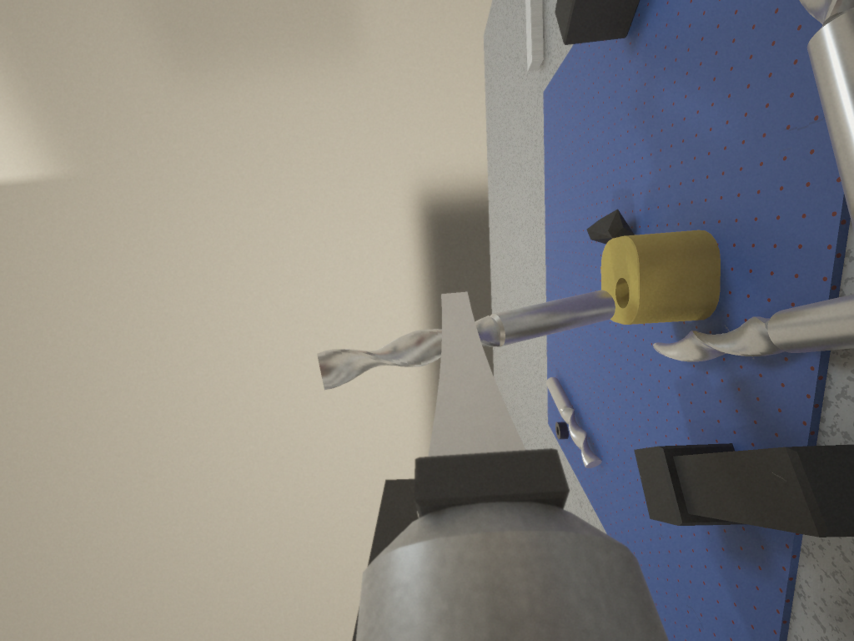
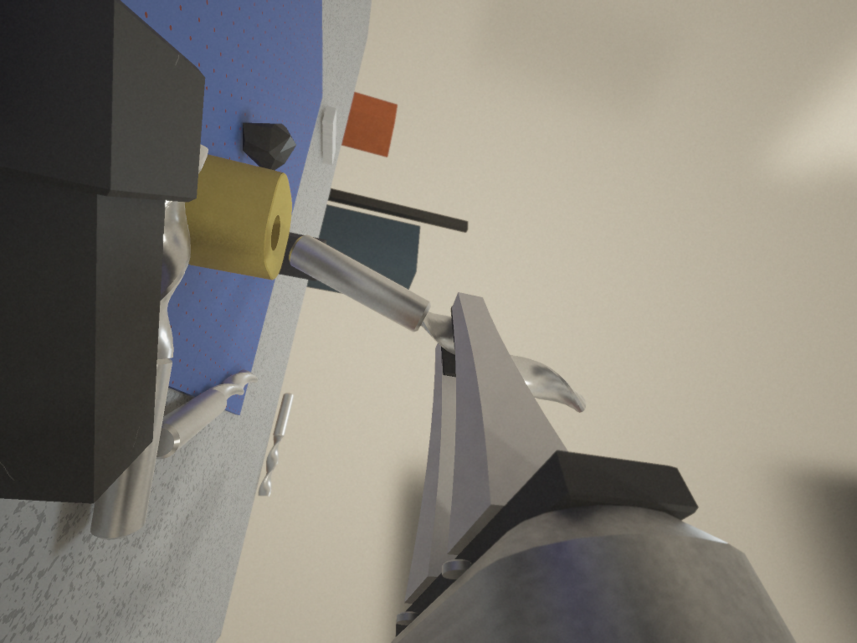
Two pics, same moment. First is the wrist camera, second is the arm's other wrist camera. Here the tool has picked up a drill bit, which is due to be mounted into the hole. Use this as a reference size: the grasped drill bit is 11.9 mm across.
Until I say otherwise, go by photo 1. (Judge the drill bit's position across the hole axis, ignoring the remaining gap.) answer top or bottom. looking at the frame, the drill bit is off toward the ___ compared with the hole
bottom
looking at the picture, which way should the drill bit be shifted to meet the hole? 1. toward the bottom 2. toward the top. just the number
2
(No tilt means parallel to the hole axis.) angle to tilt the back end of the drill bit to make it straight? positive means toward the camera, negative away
-20.6°
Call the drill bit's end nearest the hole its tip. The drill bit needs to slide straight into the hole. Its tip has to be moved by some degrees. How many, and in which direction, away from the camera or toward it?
20.6 degrees, toward the camera.
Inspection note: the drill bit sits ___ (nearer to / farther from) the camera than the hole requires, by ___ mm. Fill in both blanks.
Nearer to, 5 mm
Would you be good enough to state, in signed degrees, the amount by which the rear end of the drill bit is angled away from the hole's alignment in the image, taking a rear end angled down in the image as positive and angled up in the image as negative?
+7.5°
